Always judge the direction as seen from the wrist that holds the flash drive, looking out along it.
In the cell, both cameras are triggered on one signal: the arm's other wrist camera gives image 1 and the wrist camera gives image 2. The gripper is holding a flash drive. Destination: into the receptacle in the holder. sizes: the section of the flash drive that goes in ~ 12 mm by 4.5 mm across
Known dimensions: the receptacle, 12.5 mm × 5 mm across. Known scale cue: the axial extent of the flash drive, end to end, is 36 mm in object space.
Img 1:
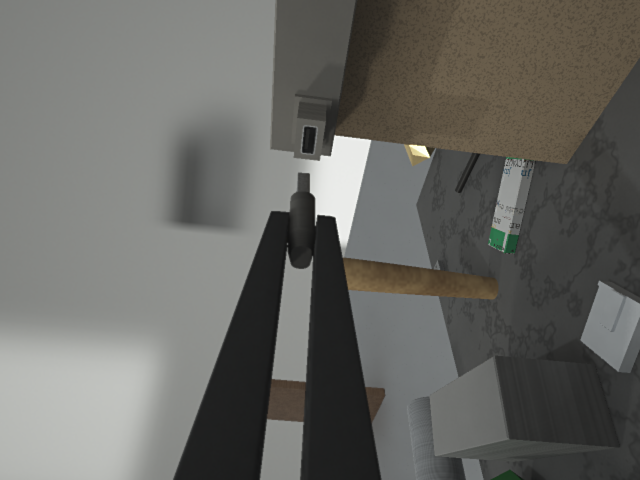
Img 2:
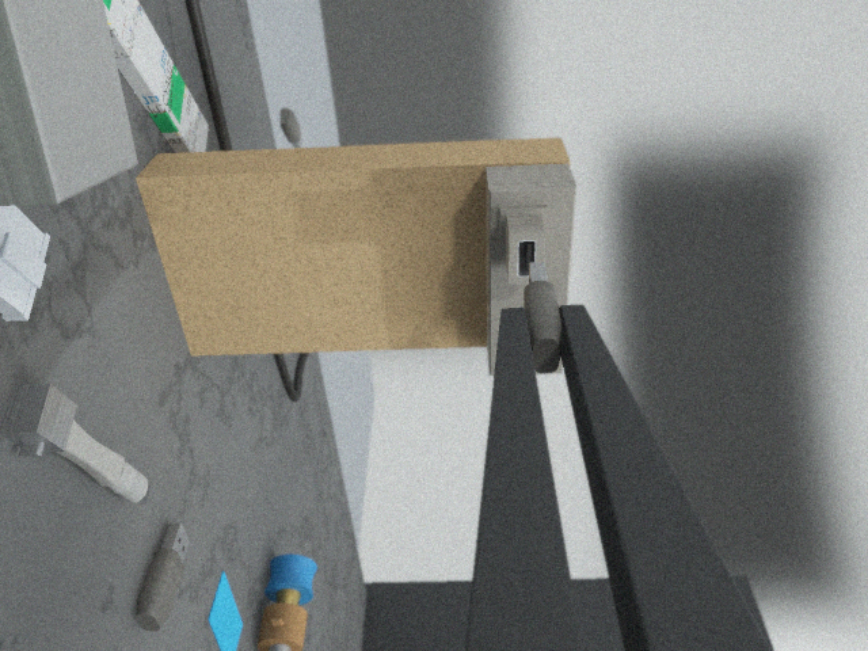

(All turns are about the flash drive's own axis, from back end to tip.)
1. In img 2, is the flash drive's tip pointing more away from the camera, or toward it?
Away

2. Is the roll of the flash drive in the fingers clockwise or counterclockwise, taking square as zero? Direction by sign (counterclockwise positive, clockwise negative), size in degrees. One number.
0.0
